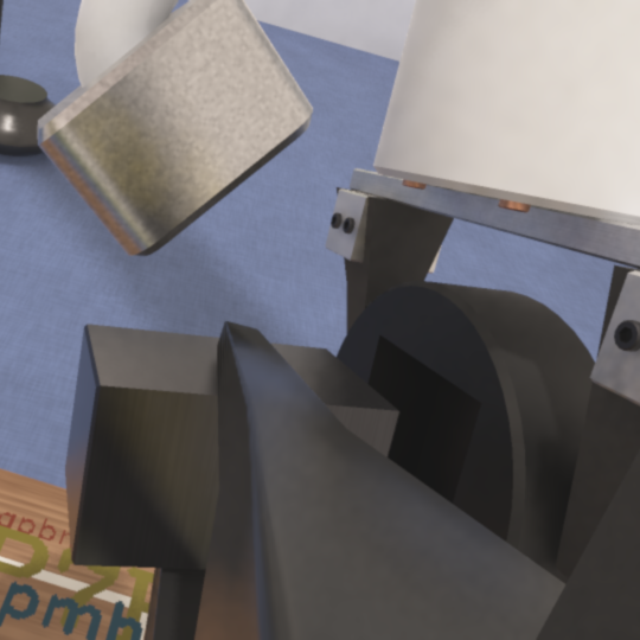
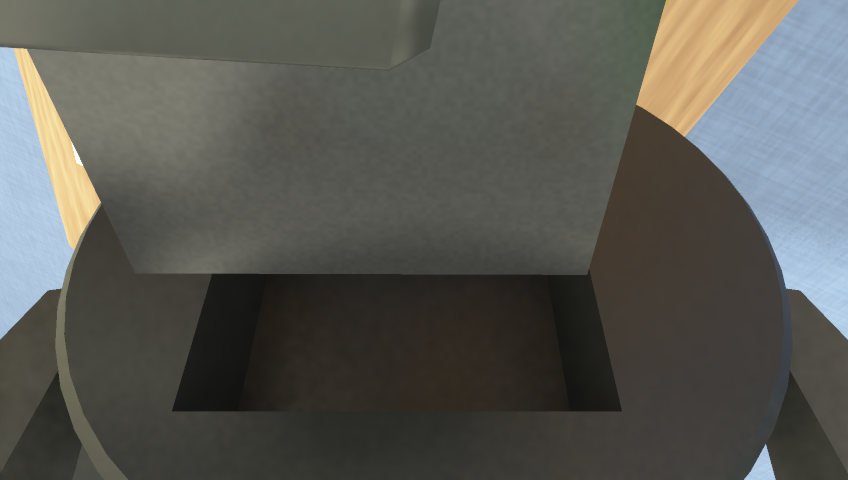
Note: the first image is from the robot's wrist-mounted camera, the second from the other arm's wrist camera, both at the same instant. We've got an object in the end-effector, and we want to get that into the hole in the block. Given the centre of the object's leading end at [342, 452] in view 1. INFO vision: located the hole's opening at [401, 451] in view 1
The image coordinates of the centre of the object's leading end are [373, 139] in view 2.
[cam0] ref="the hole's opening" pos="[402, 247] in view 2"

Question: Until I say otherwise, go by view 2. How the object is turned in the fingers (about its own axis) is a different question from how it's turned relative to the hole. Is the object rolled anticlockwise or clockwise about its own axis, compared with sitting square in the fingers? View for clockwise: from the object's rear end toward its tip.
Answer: Anticlockwise
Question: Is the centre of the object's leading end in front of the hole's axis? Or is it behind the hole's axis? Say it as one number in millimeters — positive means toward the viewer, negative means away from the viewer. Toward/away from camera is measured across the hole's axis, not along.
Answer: -0.2
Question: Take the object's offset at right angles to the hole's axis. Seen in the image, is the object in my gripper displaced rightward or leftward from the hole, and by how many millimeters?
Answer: Leftward, 2.3 mm
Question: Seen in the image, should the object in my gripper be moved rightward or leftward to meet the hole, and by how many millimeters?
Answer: Rightward, 2.3 mm
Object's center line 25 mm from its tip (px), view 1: [225, 444]
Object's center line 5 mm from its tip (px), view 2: [370, 93]
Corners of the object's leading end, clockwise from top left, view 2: [233, 46], [529, 48], [576, 273], [148, 272]
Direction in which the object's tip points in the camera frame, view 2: [-0.01, 0.69, 0.73]
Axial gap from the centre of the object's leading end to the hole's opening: 14.5 mm
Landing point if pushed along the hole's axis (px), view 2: [381, 247]
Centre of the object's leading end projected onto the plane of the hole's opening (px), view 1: [406, 456]
